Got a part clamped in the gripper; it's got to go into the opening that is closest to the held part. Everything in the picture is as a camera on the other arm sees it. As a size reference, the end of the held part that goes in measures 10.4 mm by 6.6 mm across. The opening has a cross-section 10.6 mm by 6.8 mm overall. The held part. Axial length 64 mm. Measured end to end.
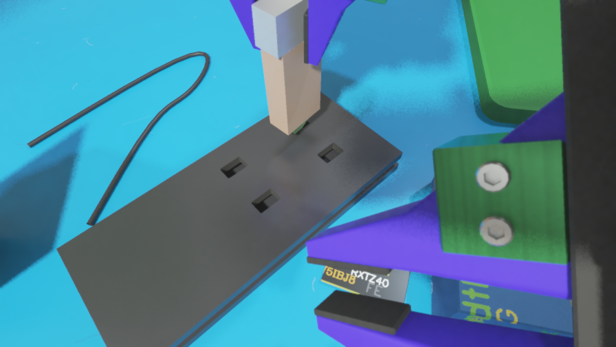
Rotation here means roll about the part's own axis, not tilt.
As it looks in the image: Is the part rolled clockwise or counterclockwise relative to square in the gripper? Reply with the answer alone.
clockwise

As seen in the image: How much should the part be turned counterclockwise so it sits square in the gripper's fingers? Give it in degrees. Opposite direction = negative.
20
